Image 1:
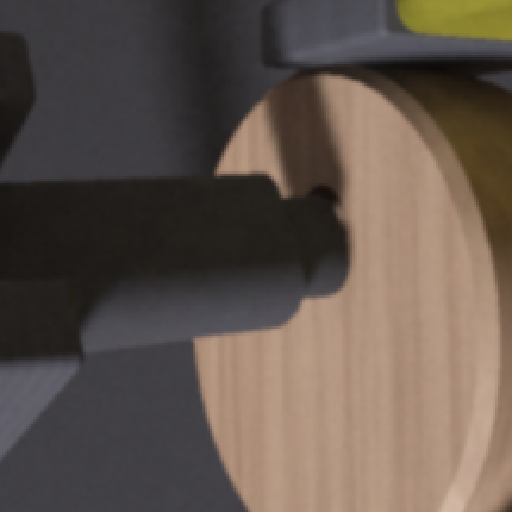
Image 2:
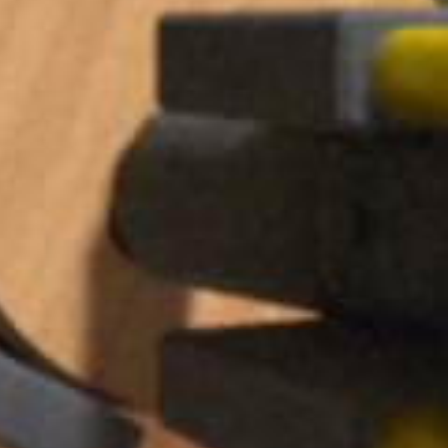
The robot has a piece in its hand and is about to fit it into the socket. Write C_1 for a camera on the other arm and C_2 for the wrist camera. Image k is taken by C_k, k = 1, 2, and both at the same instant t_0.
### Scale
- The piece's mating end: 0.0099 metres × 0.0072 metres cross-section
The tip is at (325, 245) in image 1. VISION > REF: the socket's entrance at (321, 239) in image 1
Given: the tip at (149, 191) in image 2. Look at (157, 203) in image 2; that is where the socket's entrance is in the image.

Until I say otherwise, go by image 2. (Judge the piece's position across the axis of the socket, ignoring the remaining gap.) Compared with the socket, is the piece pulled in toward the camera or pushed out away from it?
Pulled in

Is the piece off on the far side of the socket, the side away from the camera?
No

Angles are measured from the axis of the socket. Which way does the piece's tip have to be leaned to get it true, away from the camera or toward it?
Away

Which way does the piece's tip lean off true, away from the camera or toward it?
Toward

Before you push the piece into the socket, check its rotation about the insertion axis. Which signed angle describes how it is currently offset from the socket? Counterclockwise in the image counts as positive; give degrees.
+25°

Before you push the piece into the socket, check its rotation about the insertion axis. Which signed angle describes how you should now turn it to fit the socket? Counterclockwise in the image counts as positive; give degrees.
-25°

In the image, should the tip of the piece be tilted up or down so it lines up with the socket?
up

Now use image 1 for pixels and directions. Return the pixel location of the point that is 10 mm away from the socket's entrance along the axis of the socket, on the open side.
(232, 240)

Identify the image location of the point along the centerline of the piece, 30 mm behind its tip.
(14, 270)

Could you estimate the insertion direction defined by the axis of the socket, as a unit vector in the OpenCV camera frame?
[0.83, 0.01, 0.56]

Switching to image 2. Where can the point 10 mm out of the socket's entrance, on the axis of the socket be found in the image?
(205, 213)

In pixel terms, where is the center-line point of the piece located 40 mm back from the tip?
(421, 220)

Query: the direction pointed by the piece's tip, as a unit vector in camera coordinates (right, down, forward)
[-0.47, 0.01, 0.88]

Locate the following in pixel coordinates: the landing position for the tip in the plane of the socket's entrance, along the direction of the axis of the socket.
(147, 191)

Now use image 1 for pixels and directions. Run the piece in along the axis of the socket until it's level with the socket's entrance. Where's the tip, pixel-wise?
(329, 245)

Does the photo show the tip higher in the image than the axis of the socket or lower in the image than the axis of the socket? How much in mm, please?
lower, 1 mm

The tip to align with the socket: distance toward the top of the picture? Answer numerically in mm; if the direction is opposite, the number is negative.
1
